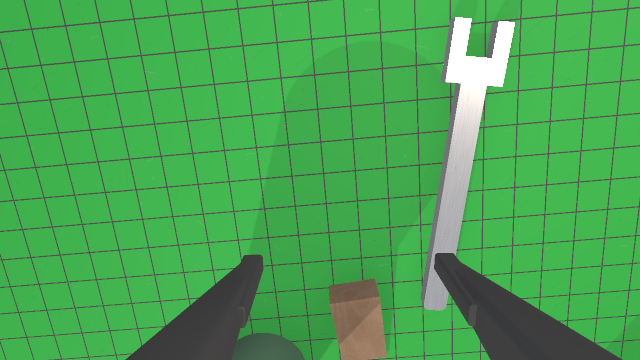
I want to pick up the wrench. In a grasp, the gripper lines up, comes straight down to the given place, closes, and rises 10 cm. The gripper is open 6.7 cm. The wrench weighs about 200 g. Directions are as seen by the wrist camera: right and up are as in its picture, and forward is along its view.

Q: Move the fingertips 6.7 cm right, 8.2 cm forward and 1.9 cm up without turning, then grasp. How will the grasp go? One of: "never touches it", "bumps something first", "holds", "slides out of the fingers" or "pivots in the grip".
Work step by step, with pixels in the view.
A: Open fingertips: (393, 201) and (503, 200)
Their height above the table: 0.4 cm
Way in: clear.
The fingers overlap it by 0.5 cm from their tips.
Width at the pads: 1.4 cm
Once gripped, the pads press on it about 5° from head-on.
Weight: about 200 g
Center of mass: (457, 163), 2.3 cm horizontally from the middle of where it's gripped
The pads can hold that.
Answer: holds
